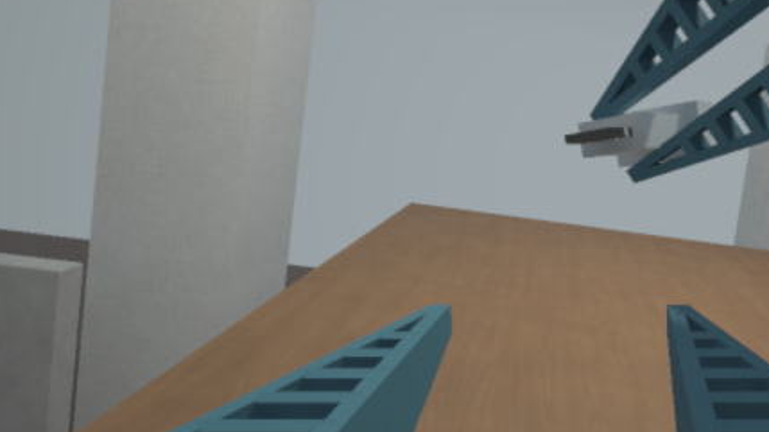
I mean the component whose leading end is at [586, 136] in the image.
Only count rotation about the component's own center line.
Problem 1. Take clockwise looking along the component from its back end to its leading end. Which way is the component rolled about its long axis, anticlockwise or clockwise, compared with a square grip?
anticlockwise

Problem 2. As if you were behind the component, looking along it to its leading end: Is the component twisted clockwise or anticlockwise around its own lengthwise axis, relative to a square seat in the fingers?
anticlockwise

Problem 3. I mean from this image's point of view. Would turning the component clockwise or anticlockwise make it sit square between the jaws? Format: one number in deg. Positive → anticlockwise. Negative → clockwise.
+25.0

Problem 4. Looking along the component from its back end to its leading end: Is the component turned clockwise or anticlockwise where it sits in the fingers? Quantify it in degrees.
anticlockwise, 25.0 degrees
